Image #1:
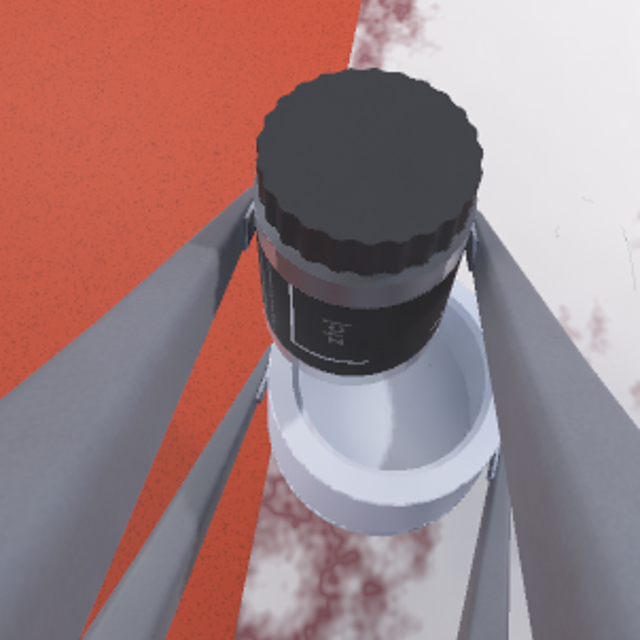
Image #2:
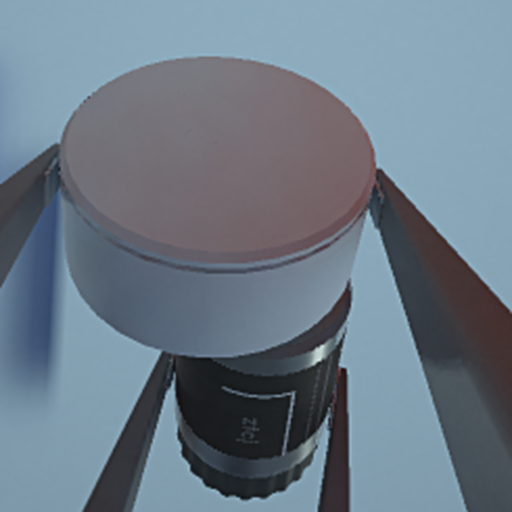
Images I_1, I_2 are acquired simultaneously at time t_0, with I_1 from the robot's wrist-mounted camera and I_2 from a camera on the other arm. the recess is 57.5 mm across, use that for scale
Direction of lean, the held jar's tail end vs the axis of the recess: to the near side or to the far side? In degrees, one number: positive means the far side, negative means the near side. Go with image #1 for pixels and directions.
-3
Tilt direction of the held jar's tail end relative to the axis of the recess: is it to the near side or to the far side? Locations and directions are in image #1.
near side
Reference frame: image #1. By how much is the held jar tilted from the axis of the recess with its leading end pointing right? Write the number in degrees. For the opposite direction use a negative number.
1
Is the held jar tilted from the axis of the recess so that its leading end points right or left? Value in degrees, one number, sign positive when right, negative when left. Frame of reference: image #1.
1
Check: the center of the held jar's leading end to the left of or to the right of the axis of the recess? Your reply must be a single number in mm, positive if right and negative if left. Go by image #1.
-16
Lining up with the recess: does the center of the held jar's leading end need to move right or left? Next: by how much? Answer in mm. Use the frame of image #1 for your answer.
right, 16 mm
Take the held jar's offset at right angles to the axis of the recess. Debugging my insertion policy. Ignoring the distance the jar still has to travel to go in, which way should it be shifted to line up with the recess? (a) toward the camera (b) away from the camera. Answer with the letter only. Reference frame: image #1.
a
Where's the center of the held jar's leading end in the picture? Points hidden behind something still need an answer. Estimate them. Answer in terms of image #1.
[354, 297]
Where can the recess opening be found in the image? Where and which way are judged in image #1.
[394, 364]
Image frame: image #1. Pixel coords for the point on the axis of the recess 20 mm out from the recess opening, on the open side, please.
[404, 332]
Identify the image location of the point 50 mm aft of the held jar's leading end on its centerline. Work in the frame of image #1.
[366, 195]
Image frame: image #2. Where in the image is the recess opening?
[214, 227]
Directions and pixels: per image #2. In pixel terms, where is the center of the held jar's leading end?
[266, 276]
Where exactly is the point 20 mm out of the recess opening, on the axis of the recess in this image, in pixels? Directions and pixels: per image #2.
[210, 278]
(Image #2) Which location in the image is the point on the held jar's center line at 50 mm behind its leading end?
[253, 387]
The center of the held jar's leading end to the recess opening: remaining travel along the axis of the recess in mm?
23 mm
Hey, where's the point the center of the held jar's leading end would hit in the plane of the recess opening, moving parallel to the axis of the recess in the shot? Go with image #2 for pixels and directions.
[275, 220]
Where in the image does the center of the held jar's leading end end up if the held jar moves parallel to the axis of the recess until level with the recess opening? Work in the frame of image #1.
[348, 335]
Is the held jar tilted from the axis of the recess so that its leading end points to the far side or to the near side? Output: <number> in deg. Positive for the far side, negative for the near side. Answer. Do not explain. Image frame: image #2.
3
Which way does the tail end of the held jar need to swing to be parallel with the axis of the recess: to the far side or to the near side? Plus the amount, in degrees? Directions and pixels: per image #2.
far side, 3°
